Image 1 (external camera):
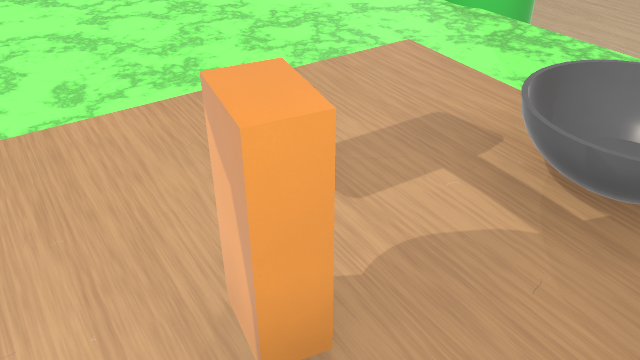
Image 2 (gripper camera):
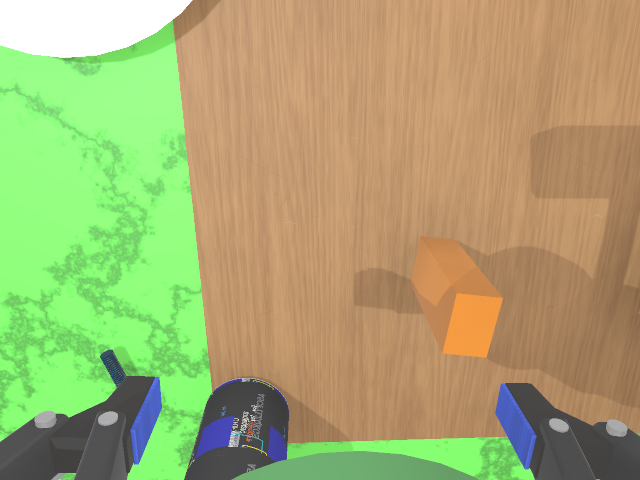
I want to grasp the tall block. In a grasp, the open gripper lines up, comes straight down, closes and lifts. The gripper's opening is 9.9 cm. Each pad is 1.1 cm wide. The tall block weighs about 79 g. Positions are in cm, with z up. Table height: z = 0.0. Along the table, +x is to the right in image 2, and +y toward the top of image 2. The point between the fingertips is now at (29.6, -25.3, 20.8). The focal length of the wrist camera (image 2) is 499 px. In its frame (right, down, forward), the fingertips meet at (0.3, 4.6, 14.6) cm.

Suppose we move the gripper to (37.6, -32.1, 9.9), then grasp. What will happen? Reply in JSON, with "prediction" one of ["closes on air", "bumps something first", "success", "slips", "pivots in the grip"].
{"prediction": "closes on air"}

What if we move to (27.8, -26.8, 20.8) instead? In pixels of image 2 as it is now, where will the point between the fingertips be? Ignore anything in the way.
(270, 438)

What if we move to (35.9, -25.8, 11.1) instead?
(451, 274)
